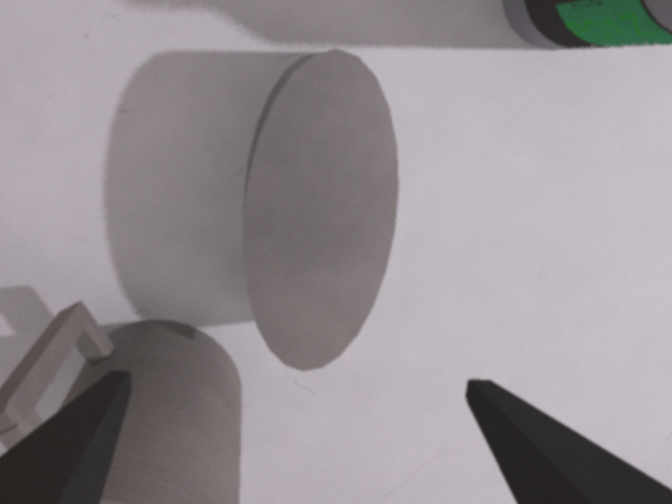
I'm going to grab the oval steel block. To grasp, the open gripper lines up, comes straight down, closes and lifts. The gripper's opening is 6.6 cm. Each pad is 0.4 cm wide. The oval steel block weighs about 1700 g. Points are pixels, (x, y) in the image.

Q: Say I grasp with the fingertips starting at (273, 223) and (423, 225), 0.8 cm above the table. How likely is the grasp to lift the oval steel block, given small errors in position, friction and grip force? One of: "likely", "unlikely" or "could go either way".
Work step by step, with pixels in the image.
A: Way in: a finger hits the oval steel block at (277, 256).
Answer: unlikely
